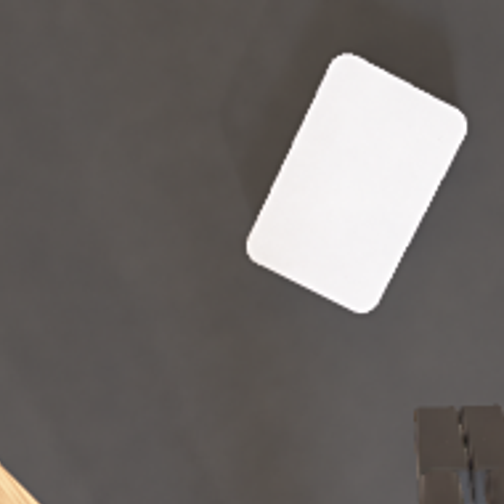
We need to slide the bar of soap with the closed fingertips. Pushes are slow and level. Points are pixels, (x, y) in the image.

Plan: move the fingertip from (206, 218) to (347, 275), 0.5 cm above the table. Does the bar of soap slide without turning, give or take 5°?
No.

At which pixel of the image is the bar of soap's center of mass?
(356, 185)

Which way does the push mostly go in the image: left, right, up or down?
right
